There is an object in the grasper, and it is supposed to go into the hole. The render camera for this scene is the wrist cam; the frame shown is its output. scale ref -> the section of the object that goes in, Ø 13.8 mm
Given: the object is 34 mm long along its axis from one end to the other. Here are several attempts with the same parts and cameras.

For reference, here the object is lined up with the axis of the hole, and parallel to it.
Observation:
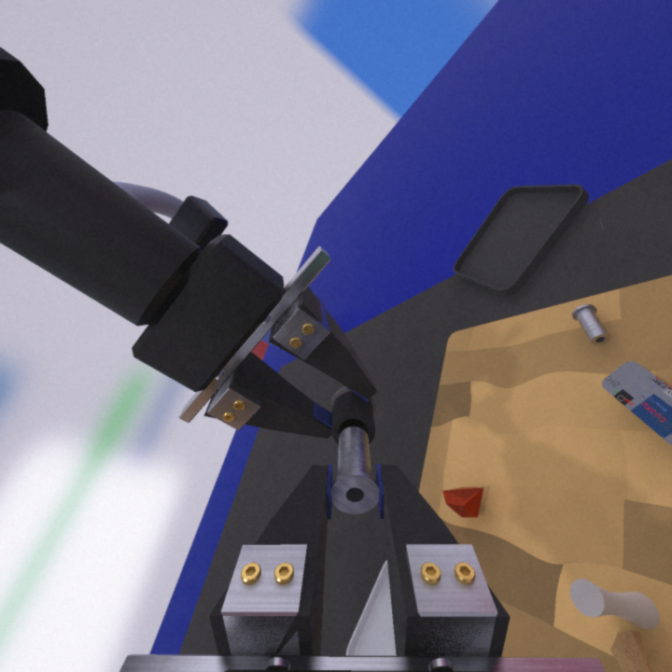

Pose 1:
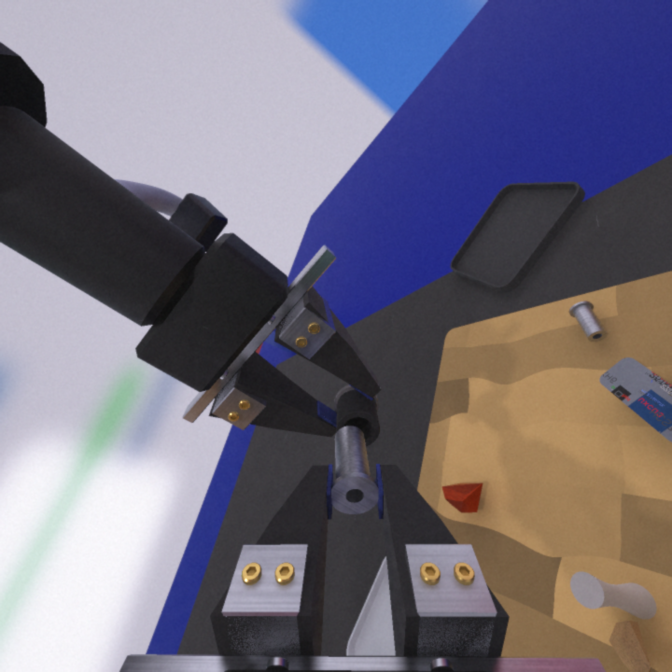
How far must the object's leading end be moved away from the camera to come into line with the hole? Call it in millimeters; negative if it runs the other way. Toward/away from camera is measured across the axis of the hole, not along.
1

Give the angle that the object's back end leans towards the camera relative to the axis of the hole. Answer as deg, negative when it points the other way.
-1

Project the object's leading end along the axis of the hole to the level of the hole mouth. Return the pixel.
[349, 429]

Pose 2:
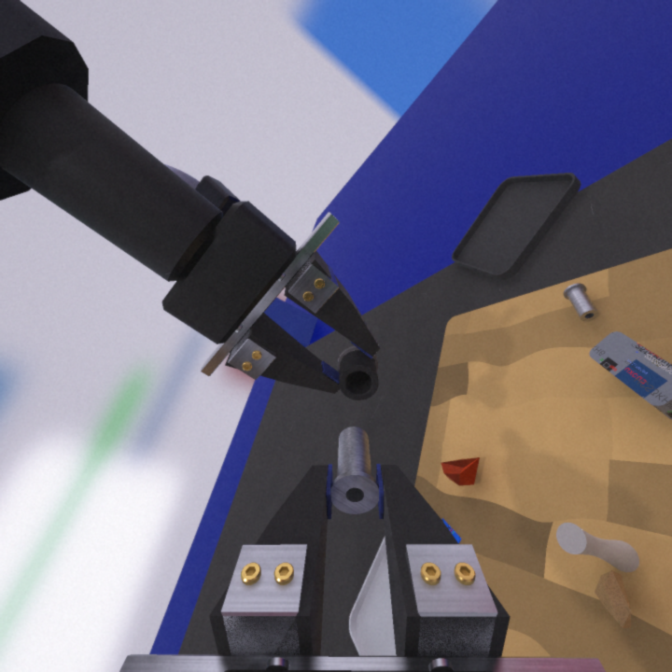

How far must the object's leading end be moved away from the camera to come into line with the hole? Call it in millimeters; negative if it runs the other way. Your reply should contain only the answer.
-14

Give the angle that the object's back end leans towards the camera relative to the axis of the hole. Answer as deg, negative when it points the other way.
0

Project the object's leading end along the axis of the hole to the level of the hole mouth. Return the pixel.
[352, 406]

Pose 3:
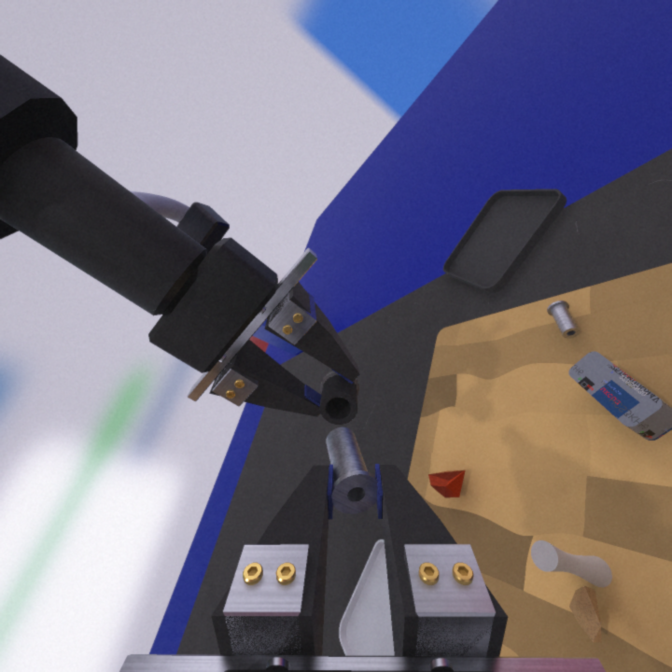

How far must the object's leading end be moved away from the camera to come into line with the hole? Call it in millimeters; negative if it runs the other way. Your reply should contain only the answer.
3

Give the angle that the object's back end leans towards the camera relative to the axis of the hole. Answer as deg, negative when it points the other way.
1

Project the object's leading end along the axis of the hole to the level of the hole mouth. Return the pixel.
[342, 405]
